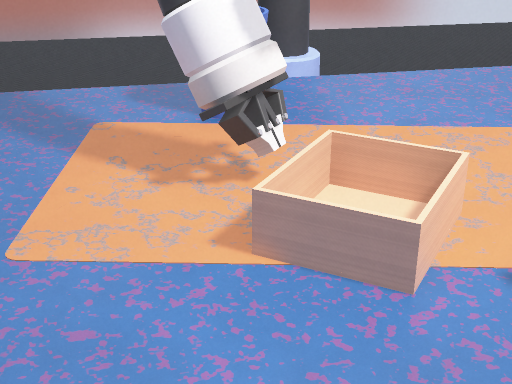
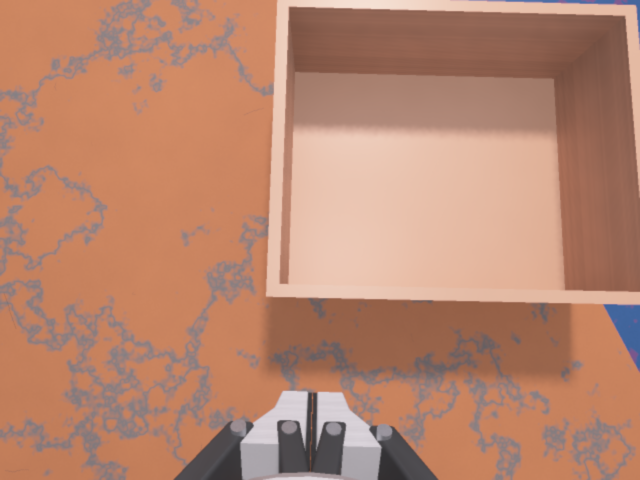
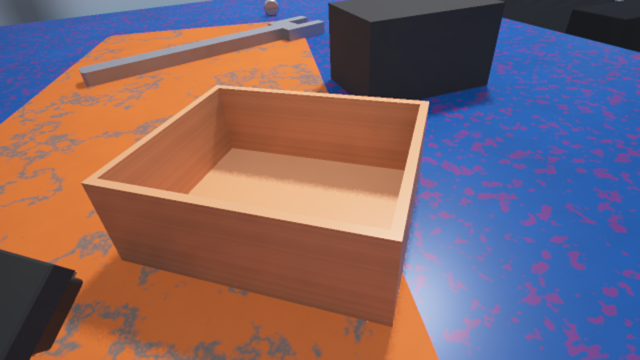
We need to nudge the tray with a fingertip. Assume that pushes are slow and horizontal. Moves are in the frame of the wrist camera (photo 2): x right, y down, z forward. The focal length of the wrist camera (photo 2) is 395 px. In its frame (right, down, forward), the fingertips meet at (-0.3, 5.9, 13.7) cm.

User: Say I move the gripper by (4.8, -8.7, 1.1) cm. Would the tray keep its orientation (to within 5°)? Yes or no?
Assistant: Yes
